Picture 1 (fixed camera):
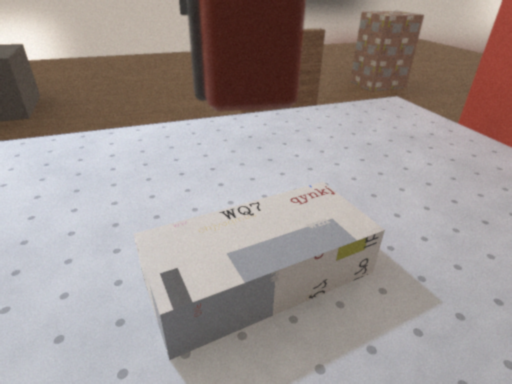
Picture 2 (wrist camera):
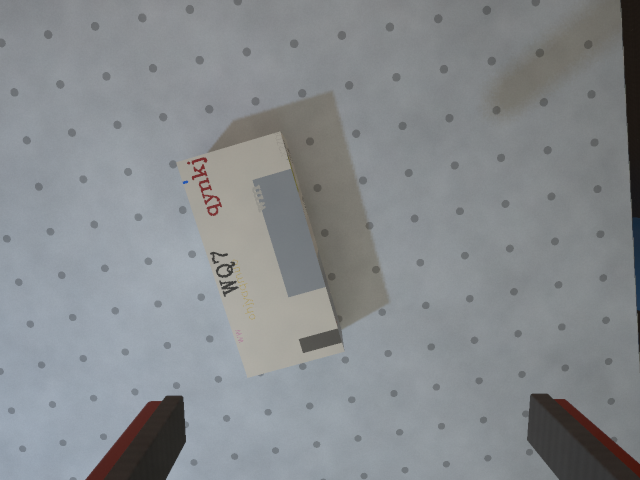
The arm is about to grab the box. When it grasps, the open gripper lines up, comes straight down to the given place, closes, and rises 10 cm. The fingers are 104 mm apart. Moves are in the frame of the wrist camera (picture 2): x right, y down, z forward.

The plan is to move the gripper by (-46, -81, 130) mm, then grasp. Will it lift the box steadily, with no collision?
Yes
